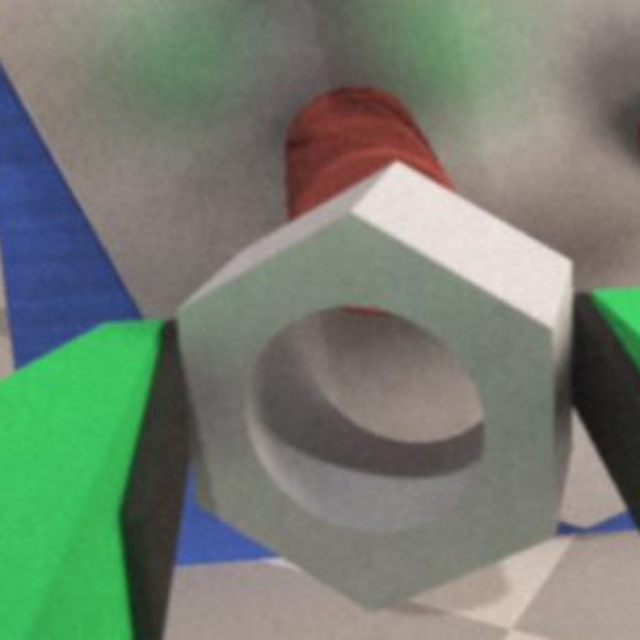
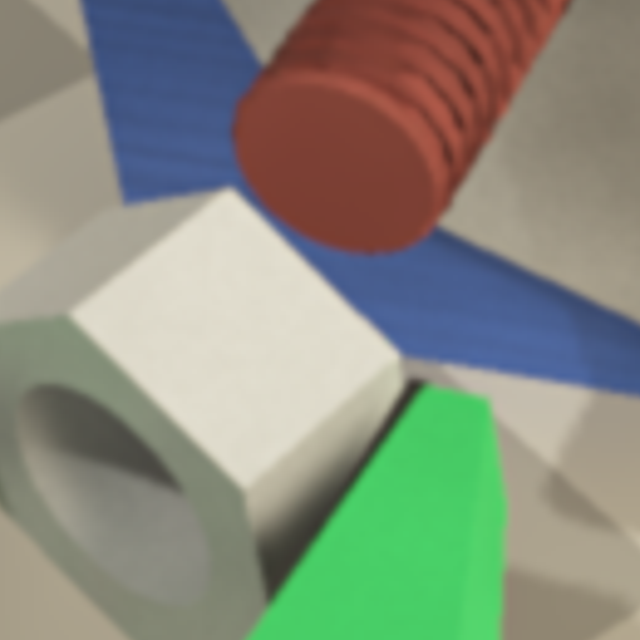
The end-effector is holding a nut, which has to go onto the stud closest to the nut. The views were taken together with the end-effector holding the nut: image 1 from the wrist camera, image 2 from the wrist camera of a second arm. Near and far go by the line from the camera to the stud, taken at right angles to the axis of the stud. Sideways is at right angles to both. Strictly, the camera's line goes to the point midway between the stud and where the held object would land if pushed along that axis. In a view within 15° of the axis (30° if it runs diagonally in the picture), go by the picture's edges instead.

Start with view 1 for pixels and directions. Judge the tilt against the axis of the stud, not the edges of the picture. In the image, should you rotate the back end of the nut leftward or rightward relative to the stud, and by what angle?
Rightward, 18.5°
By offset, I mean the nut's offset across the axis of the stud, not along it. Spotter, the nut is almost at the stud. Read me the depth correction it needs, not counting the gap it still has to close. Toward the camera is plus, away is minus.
+5 mm
